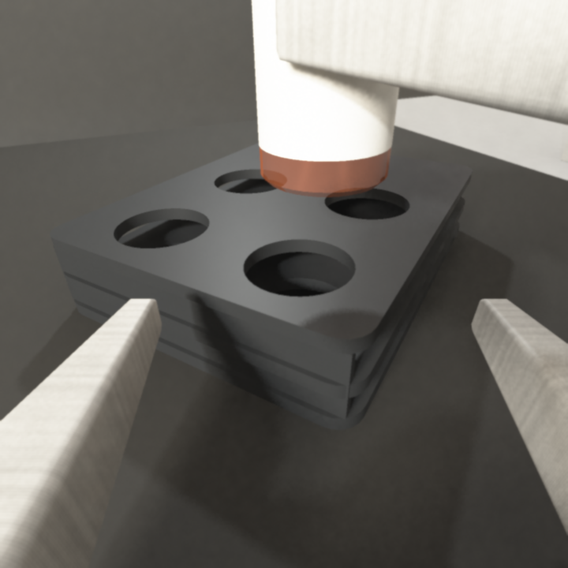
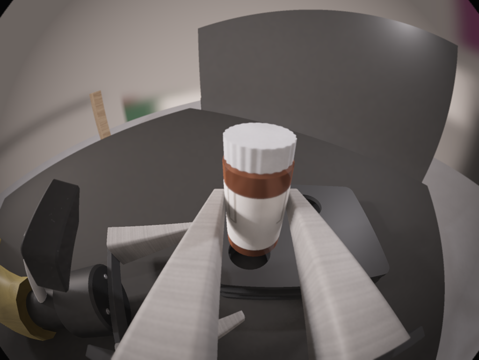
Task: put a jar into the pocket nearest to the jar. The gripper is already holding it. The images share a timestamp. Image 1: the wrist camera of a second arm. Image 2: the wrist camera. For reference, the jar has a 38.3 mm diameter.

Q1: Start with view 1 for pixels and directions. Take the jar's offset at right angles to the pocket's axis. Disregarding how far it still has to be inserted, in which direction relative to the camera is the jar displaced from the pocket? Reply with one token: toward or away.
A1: toward
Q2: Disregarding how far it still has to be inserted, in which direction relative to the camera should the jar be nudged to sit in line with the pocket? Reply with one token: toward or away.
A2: away
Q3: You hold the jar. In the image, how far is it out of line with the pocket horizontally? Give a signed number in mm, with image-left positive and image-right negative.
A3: -7.3 mm
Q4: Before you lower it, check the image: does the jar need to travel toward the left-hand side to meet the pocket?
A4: Yes
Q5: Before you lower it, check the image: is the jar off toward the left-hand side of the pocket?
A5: No
